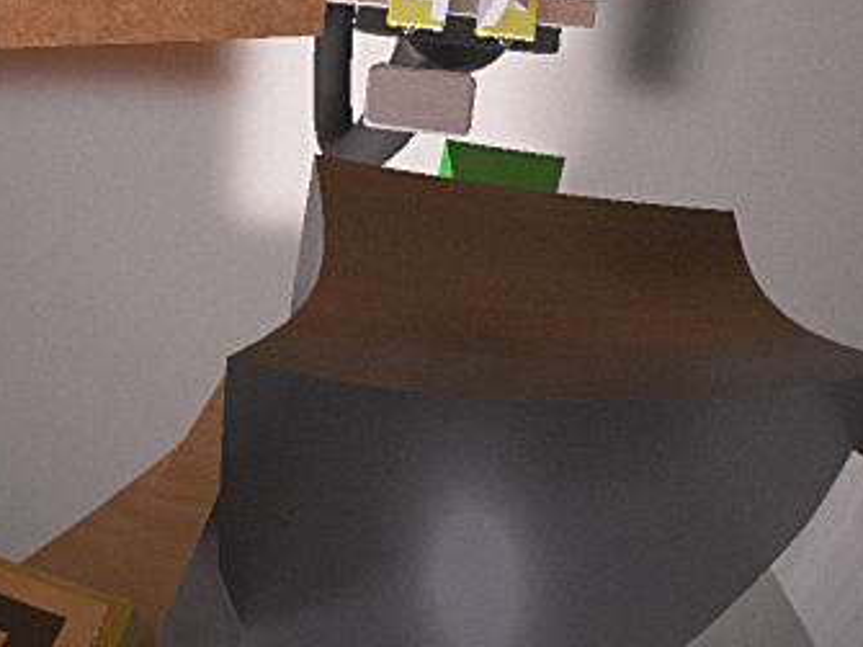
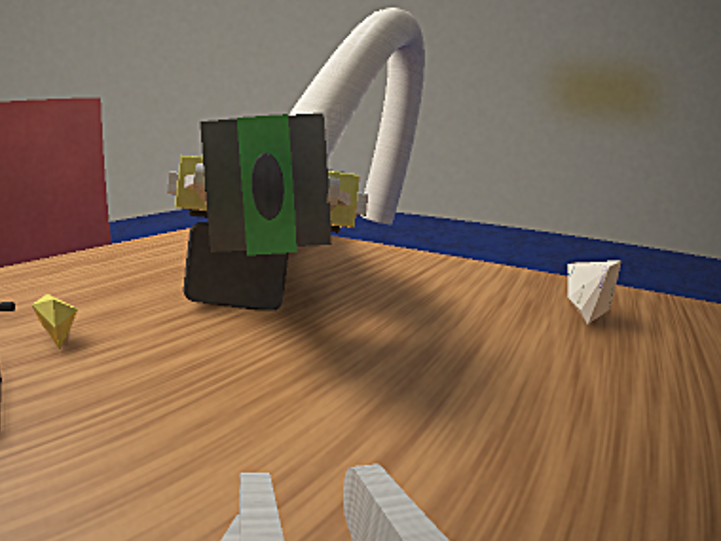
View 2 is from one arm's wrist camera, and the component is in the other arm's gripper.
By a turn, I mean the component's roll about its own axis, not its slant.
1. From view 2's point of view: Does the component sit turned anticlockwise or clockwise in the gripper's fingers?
Anticlockwise

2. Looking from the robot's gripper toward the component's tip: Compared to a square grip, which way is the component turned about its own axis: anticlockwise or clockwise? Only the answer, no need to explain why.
Clockwise

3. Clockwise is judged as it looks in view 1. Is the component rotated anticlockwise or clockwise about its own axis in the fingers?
Clockwise

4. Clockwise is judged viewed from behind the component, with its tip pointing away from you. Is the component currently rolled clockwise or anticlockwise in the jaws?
Clockwise
